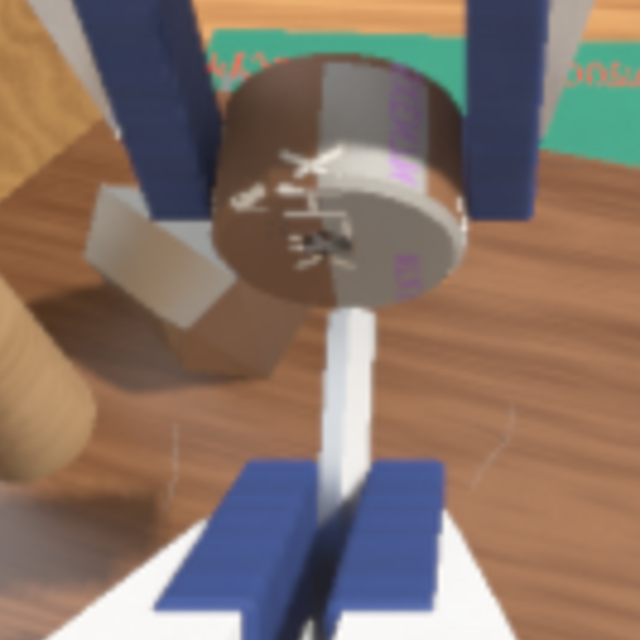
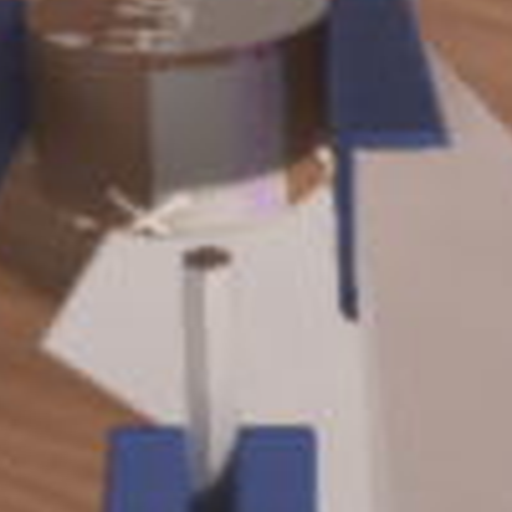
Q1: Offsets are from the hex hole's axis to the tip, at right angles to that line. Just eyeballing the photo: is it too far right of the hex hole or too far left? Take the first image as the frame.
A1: It's too far right.
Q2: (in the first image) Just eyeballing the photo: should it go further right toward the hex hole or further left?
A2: It should go further left.
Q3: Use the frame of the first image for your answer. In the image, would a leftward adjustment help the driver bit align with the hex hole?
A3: Yes
